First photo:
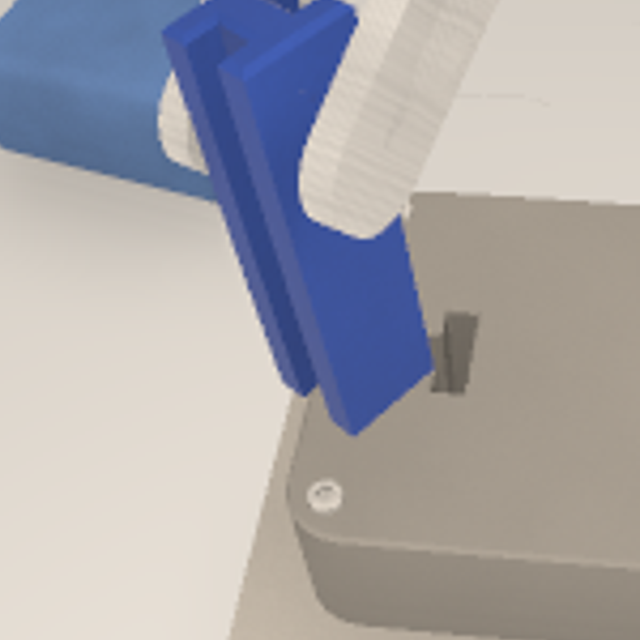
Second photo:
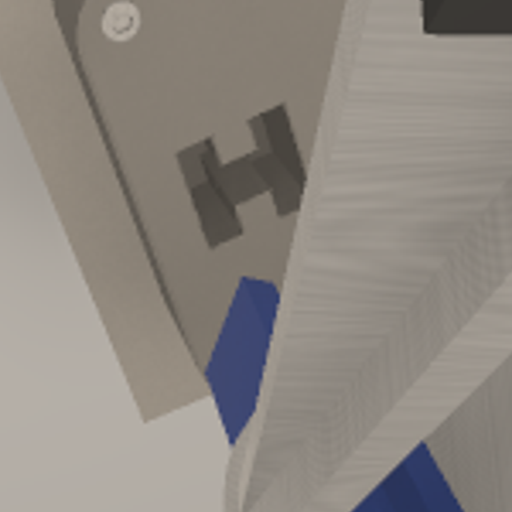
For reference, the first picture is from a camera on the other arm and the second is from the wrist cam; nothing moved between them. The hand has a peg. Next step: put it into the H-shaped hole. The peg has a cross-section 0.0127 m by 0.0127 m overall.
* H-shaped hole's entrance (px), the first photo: (420, 348)
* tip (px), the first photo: (358, 379)
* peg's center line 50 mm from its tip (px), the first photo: (260, 36)
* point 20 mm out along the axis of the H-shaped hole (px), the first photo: (406, 239)
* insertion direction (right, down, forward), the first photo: [-0.01, 0.57, 0.82]
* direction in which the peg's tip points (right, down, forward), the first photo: [0.05, 0.56, 0.82]
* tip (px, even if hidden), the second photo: (272, 332)
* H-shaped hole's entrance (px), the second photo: (246, 179)
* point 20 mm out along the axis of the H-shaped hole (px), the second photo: (293, 243)
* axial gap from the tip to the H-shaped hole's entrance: 11.2 mm
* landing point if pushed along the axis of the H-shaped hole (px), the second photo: (249, 293)
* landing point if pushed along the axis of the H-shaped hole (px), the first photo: (370, 436)
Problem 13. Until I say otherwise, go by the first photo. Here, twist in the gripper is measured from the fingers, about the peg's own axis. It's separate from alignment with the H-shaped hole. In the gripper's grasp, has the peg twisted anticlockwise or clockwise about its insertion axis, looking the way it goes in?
Clockwise
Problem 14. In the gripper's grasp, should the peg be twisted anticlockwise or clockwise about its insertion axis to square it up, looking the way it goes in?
Anticlockwise
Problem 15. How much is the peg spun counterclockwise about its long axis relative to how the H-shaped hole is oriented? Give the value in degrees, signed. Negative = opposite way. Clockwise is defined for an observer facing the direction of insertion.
-37
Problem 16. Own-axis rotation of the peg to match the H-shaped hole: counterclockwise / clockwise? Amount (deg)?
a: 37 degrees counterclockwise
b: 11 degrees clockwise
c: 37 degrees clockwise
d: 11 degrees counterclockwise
a
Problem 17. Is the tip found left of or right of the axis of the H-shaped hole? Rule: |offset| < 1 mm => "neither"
left
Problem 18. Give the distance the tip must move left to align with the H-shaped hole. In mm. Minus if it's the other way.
-8.1
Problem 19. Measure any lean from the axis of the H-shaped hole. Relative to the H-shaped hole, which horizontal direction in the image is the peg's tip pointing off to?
Right
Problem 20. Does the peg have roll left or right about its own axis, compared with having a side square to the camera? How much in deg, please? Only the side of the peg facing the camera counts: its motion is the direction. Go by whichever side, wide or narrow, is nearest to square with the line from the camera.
right, 29 degrees
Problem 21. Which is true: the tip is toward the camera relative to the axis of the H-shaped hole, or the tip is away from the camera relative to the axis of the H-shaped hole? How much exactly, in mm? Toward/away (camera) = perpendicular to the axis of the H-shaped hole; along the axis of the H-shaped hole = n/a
toward, 12.5 mm
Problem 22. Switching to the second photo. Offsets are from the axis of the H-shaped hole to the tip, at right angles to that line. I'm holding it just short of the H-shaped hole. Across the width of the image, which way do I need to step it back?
To the left.
